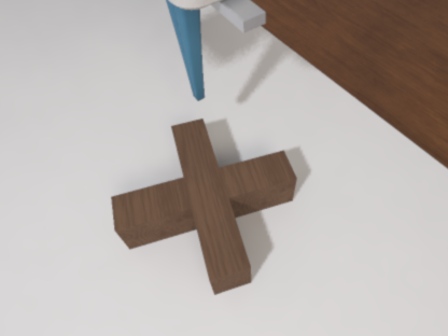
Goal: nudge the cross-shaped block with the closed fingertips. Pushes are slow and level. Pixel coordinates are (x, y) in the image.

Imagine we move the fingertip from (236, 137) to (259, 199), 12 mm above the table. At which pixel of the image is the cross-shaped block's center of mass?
(208, 198)

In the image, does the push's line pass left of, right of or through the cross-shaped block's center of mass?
Right of it

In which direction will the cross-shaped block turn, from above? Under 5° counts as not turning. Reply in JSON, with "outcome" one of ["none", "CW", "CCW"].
{"outcome": "CW"}
